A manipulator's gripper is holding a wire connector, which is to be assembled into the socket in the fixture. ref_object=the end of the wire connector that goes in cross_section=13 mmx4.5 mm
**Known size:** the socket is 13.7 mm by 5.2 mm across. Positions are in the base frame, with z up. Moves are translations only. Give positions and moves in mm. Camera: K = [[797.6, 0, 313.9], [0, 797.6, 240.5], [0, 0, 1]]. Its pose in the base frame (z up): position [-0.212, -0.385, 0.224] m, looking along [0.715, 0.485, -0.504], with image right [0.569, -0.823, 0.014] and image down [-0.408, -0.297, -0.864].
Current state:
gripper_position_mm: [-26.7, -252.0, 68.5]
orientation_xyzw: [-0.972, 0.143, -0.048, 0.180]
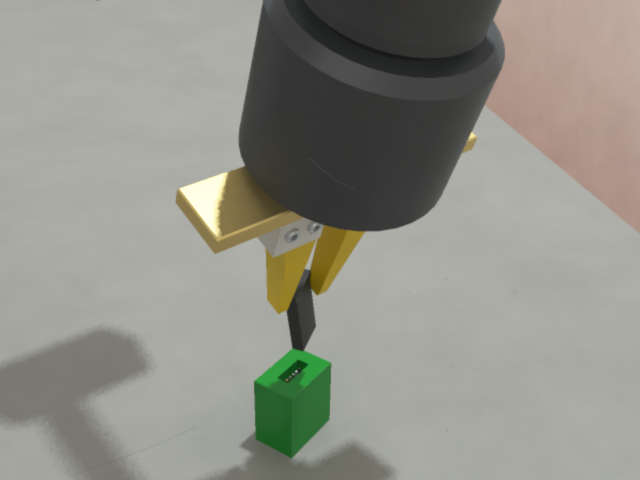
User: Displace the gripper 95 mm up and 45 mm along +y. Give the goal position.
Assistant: [-26.7, -207.0, 163.5]

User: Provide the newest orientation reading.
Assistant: [-0.972, 0.143, -0.048, 0.180]
